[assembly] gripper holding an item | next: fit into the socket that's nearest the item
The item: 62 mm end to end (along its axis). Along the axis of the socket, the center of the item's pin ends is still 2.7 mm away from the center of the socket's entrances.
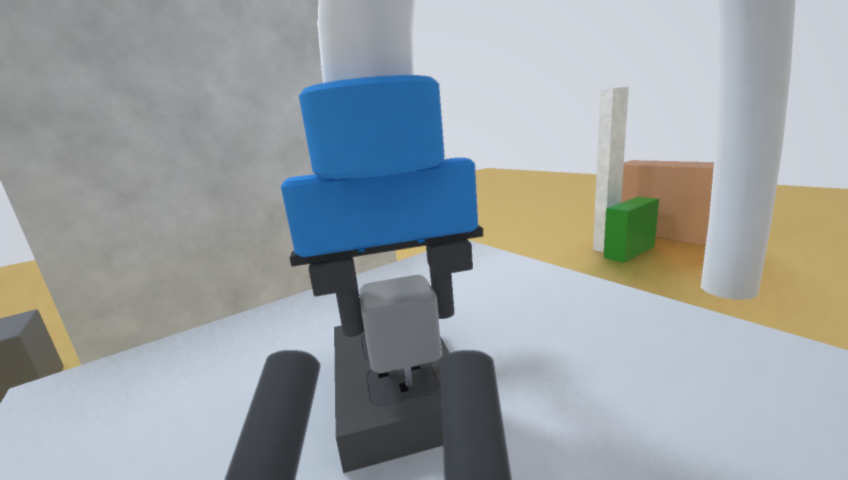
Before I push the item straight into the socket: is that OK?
No. Shift the item 3.8 mm left. Then slide it straight in.
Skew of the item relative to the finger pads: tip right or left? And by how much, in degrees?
0°
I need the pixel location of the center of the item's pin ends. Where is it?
x=406, y=375
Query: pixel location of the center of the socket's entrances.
x=401, y=379
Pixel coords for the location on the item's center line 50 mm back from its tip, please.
x=398, y=307
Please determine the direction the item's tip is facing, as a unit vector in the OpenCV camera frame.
[0.09, 0.95, 0.30]
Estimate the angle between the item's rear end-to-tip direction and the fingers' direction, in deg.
0°
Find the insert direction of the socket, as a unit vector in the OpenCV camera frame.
[0.09, 0.95, 0.30]
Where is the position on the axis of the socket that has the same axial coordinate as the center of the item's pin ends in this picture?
x=401, y=376
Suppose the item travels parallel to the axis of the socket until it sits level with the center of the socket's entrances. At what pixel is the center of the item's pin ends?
x=407, y=378
